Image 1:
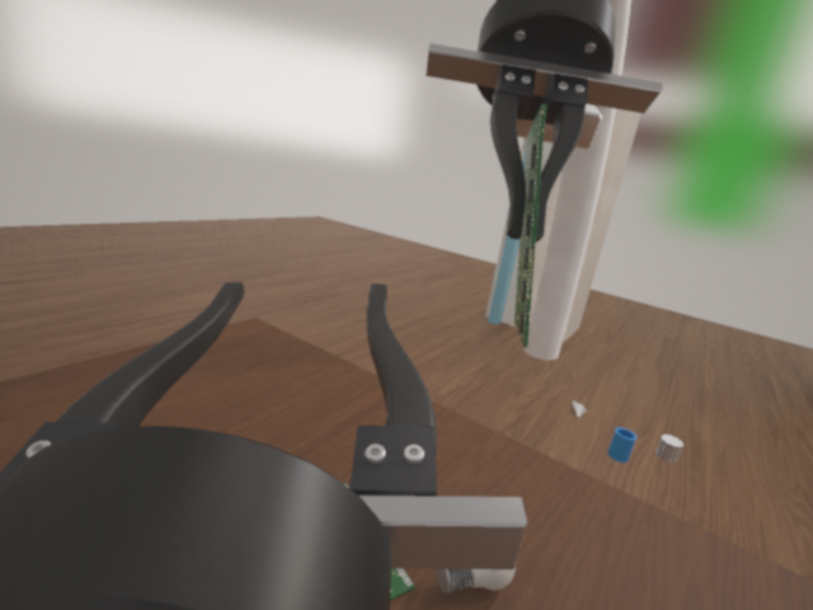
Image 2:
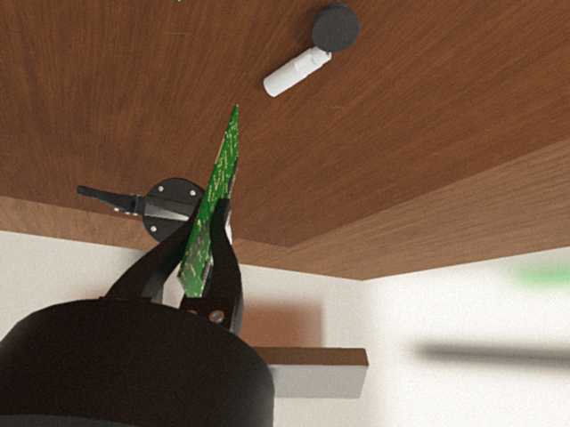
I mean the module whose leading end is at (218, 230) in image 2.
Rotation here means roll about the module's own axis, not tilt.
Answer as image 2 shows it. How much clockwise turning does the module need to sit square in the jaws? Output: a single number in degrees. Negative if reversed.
-8
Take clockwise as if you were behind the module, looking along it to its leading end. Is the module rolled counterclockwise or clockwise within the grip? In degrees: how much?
8° clockwise
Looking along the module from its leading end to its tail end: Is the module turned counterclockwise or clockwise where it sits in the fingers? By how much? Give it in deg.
8° counterclockwise
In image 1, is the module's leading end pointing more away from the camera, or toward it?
toward
